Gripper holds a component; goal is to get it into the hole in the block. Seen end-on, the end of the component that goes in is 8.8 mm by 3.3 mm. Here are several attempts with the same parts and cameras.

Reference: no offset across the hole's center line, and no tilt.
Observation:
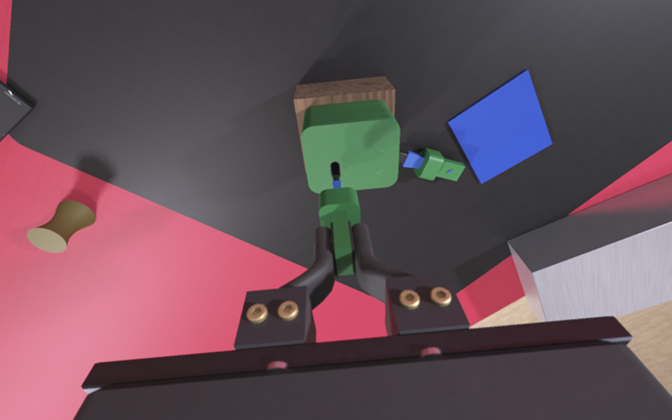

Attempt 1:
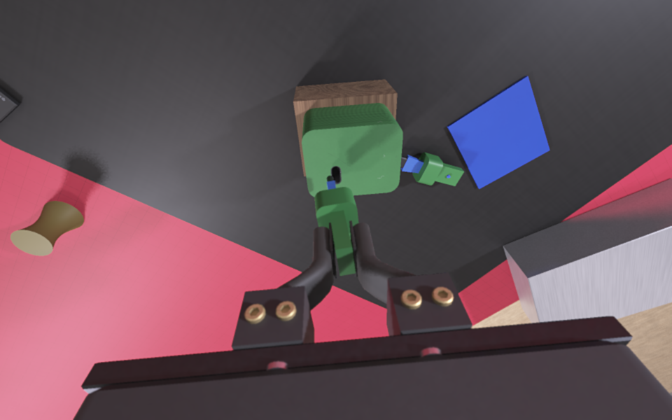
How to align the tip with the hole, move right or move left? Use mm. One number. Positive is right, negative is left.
3
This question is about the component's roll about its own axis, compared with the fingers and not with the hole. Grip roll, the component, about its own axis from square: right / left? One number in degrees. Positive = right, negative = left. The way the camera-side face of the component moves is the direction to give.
-3
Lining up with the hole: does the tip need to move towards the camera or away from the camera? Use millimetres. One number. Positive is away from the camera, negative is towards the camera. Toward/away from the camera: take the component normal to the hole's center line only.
0
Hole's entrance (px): x=336, y=175
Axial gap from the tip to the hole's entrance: 7 mm

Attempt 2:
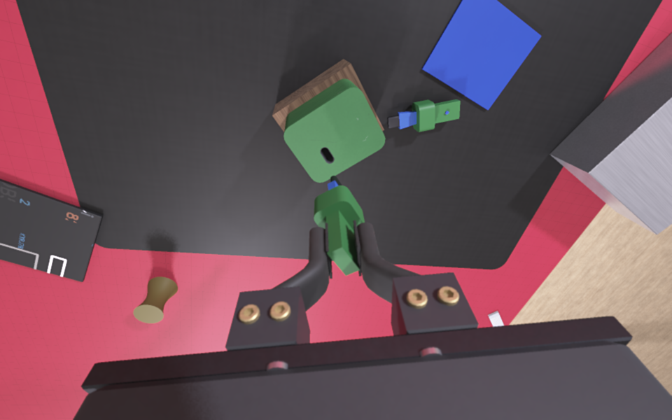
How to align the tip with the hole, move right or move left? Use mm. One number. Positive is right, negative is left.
-1
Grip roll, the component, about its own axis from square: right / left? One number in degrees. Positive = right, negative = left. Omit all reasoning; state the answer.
-25
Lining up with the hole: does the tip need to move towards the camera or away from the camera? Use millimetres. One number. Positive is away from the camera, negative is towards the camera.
-4
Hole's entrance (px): x=327, y=155
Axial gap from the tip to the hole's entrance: 28 mm

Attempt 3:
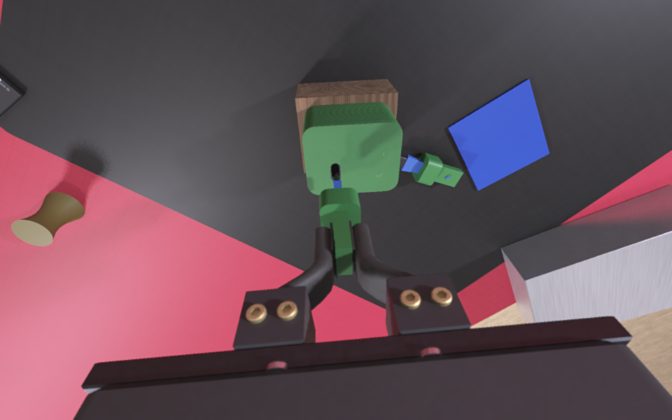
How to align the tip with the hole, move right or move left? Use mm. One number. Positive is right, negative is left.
0
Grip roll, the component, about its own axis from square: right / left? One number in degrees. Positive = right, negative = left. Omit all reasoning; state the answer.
2
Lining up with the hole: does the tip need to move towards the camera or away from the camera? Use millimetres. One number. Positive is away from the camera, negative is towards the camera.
0
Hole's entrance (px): x=335, y=172
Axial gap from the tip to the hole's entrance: 9 mm

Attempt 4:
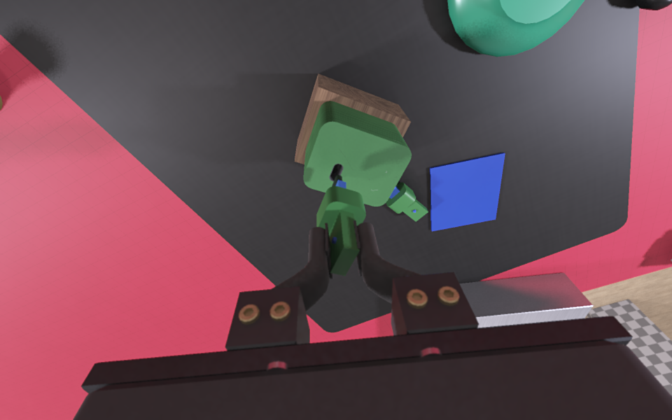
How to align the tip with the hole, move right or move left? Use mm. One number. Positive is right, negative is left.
0
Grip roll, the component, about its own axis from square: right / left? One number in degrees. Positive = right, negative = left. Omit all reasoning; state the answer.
25
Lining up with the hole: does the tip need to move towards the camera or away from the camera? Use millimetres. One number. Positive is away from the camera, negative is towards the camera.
0
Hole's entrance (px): x=336, y=172
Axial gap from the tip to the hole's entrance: 9 mm

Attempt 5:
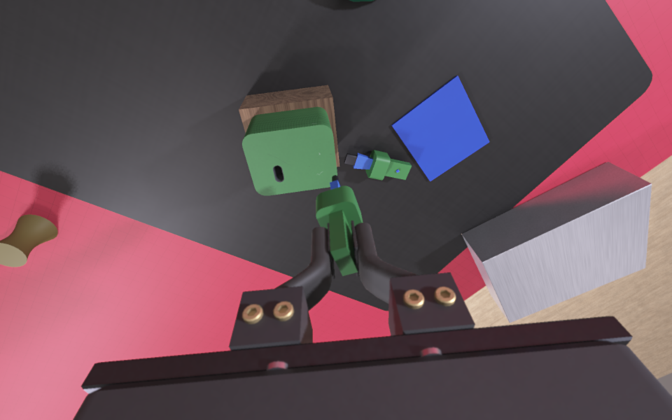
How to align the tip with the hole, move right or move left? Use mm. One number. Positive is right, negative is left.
-30
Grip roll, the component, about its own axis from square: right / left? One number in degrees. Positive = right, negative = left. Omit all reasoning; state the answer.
-14
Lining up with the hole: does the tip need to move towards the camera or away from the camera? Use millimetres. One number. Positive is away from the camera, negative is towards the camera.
7
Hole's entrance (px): x=278, y=173
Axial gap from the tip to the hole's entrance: 25 mm

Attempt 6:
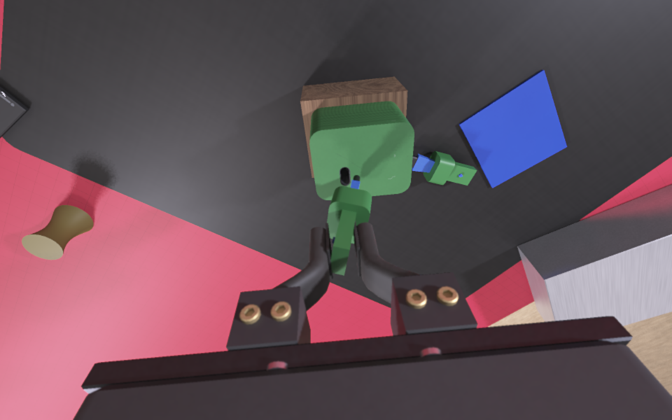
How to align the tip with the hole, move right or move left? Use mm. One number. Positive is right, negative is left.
-5
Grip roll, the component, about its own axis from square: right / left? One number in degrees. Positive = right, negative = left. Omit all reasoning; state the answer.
12
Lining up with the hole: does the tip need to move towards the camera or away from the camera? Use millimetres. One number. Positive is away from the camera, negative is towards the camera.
-2
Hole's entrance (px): x=345, y=176
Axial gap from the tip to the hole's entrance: 4 mm

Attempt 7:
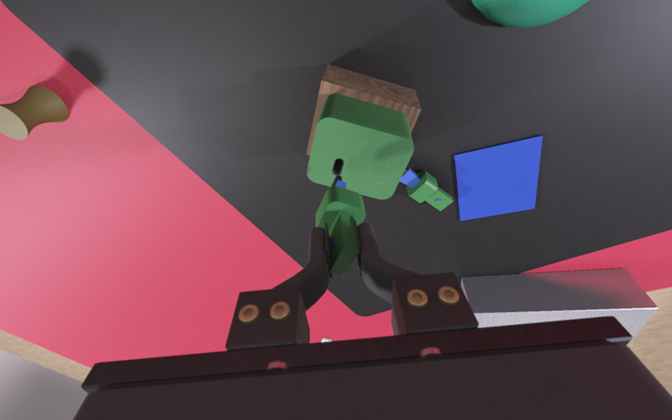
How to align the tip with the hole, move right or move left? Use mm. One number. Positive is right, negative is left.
0
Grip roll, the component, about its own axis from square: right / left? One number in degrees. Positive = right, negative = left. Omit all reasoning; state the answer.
27
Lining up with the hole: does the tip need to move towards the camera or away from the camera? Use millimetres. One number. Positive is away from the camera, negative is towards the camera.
-2
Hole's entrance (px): x=337, y=167
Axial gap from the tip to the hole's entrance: 11 mm
